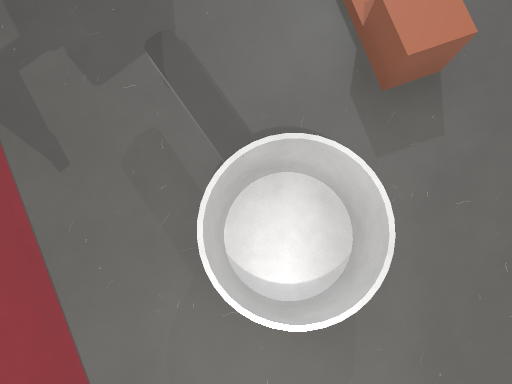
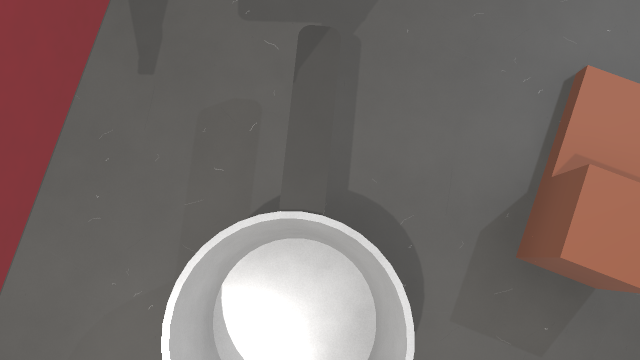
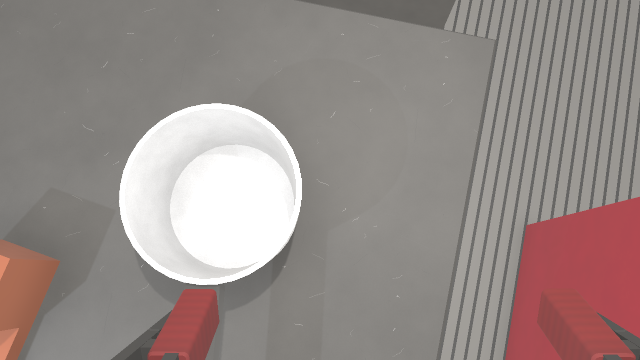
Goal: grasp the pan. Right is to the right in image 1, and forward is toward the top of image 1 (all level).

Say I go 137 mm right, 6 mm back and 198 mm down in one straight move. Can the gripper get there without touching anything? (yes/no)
no
